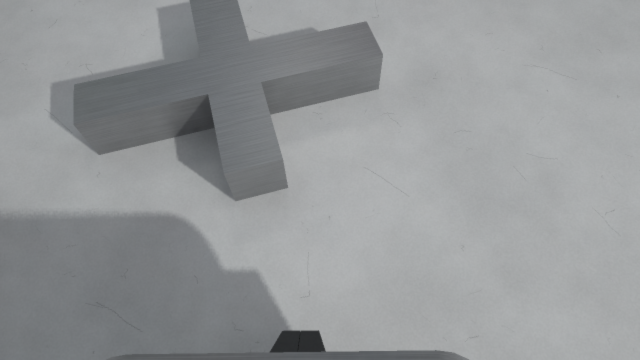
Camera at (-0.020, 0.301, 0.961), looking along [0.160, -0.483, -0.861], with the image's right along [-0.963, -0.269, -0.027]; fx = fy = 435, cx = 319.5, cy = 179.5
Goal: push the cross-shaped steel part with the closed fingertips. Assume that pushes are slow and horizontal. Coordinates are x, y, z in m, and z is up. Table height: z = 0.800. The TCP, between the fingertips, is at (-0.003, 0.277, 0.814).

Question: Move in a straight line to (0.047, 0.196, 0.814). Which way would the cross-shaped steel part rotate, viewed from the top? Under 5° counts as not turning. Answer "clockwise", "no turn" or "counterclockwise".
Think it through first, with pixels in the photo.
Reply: The push goes from (300, 336) to (245, 116).
In the photo, it goes mostly up.
The center of mass is at (235, 86).
The push's line passes through the center of mass.
Pushing up, through the center of mass, slides it with almost no turn.
Answer: no turn
